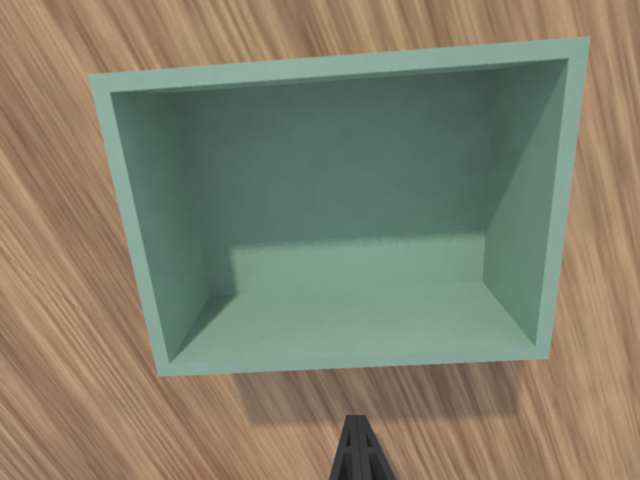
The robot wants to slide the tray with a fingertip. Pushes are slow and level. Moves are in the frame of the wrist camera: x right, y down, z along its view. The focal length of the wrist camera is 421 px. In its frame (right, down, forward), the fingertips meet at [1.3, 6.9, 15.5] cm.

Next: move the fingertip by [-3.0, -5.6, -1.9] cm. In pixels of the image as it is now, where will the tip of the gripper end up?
[268, 277]

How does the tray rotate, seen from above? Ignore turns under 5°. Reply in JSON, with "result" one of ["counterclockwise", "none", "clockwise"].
{"result": "clockwise"}
